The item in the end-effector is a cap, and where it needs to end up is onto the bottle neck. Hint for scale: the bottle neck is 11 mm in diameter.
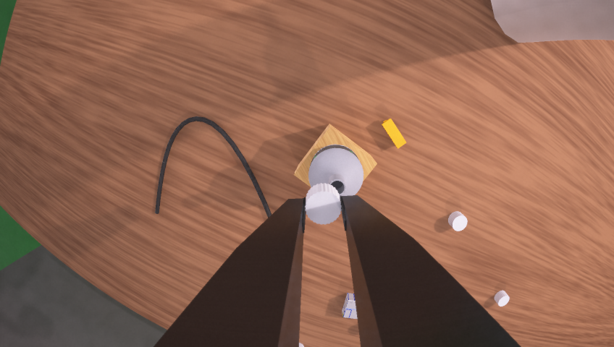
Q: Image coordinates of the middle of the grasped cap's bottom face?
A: (322, 199)

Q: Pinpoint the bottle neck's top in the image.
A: (337, 187)

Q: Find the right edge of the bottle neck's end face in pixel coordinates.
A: (346, 187)

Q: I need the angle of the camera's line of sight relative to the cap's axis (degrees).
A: 21°

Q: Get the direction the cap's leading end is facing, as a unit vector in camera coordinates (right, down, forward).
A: [0.03, -0.28, 0.96]

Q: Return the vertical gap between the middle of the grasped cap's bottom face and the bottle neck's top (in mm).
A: 32.9 mm

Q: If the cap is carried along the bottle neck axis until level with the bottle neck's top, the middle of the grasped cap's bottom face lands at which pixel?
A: (323, 181)

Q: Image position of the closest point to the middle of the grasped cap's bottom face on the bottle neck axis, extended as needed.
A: (338, 206)

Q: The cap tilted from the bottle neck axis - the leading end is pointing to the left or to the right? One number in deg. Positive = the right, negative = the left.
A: -2

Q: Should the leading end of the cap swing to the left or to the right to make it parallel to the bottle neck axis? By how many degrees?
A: Right, 2°

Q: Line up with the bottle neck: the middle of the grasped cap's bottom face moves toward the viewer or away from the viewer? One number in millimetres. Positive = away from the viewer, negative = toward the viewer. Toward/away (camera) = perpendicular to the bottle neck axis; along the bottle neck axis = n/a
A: 4.0

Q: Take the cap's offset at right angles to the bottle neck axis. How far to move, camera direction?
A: 4.0 mm away from the camera.

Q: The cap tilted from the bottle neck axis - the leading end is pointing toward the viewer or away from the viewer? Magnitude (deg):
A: Toward, 2°
